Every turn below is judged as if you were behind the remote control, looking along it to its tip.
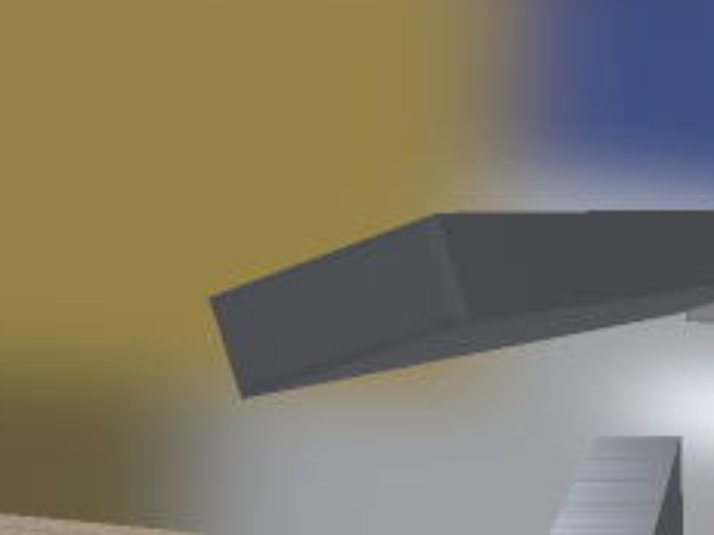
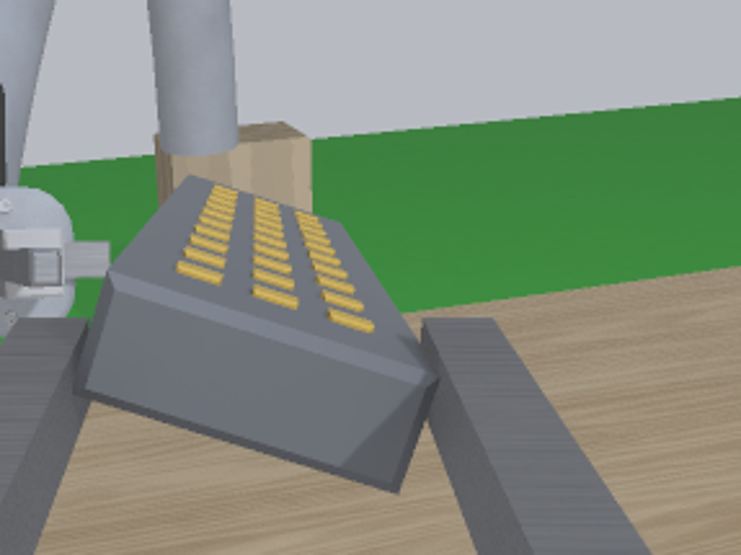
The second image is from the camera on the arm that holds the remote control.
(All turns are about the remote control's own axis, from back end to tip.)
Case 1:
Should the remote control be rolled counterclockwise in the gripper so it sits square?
Yes
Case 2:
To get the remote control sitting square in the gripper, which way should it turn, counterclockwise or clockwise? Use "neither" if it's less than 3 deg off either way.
Counterclockwise
